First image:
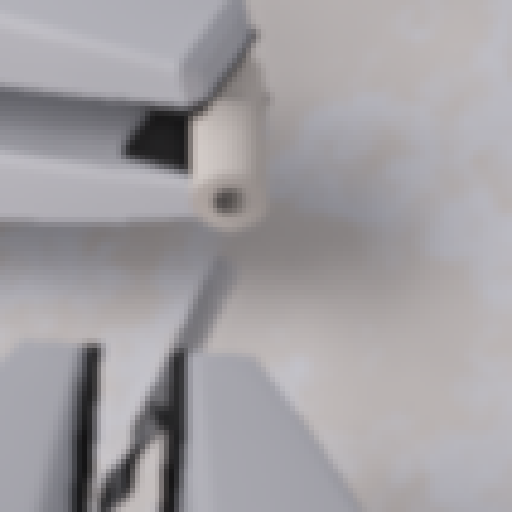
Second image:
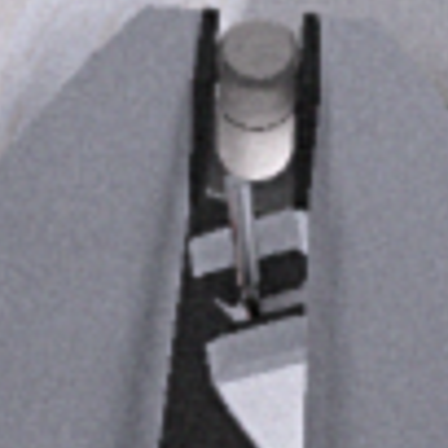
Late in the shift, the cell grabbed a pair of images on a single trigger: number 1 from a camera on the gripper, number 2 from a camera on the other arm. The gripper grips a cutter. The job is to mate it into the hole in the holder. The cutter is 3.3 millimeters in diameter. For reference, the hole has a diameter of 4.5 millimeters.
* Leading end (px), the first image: (227, 267)
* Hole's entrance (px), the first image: (230, 201)
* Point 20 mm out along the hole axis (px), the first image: (229, 335)
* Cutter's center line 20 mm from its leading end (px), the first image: (163, 397)
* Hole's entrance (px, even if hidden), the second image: (254, 146)
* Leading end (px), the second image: (237, 177)
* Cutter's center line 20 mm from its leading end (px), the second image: (246, 269)
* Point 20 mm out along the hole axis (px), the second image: (252, 207)
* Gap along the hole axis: 8 mm
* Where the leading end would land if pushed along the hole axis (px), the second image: (238, 149)
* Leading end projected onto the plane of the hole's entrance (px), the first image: (227, 214)
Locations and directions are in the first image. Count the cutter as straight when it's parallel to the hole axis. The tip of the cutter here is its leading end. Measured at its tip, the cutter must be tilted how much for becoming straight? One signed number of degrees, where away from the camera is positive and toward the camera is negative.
-2°
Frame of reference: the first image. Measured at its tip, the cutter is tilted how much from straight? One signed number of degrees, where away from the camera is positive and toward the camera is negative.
+2°
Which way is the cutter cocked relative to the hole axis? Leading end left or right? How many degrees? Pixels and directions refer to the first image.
Right, 19 deg
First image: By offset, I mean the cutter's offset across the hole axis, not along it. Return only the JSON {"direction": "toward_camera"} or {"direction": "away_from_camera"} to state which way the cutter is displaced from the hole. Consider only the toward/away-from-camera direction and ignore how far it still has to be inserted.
{"direction": "away_from_camera"}
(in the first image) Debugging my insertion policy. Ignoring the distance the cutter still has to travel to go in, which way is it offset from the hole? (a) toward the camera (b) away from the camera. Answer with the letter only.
b
